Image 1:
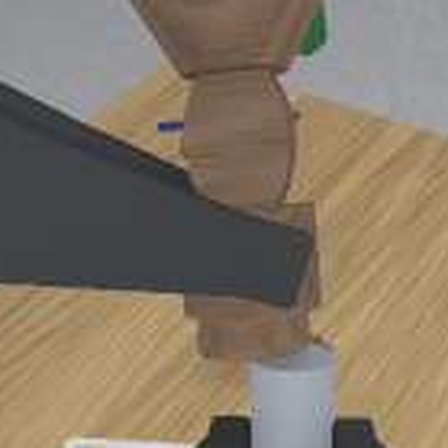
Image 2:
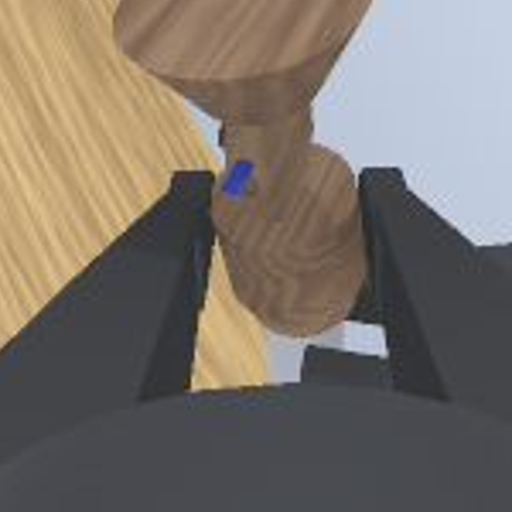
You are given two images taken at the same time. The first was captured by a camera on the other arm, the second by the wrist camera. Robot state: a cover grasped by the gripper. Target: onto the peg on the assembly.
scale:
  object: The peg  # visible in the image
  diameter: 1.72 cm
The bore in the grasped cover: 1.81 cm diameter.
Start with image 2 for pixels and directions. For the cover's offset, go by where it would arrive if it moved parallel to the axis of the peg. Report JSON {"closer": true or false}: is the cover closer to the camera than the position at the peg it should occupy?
{"closer": true}
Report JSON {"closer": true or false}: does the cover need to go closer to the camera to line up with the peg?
{"closer": false}
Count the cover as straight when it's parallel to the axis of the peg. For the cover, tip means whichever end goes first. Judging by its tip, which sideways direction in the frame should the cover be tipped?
Left
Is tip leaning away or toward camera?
away
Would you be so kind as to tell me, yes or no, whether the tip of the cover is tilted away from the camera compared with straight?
Yes
